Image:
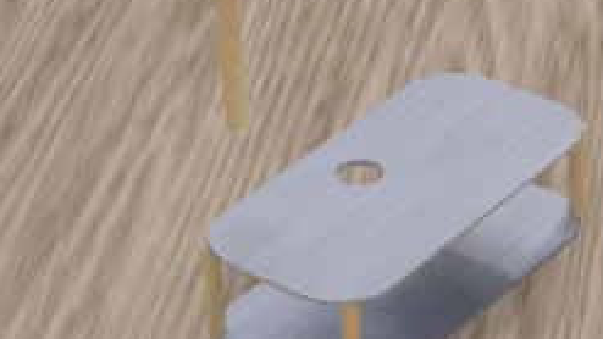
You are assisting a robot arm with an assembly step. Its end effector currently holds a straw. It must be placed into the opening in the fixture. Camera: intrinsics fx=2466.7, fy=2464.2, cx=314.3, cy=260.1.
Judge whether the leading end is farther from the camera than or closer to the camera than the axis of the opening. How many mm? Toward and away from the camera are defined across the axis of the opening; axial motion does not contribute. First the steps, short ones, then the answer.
Leading end at [237, 125], opening at [359, 172]
Gap along the axis ≈ 17.8 mm
Pushed straight in, it lands at [241, 182]
Its miss has a component of 4.1 px closer to the camera
Scale that way ≈ 1.99 px/mm
Offset = 4.1 / 1.99 = 2.1 mm
Answer: closer, 2.1 mm

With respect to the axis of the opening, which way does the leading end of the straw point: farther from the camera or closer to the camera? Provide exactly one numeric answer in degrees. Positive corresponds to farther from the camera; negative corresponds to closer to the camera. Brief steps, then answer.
If it were straight, the straw would be seen about 59° from end-on
It's seen about 62° from end-on
Its tail end leans 62 - 59 = 3° farther from the camera, so its leading end points closer to the camera
Answer: -3

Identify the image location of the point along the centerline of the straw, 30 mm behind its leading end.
[229, 23]

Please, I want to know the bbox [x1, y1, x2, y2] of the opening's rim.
[335, 159, 383, 185]

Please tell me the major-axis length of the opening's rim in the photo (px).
49 px

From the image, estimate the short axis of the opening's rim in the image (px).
26 px

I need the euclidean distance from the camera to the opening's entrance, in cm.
66.1 cm

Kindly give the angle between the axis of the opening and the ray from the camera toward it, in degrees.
58°

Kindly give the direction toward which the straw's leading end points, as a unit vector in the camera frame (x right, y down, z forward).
[0.06, 0.85, 0.52]

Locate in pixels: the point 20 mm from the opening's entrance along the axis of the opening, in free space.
[356, 108]

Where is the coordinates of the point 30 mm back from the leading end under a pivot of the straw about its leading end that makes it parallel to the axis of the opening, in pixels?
[230, 25]
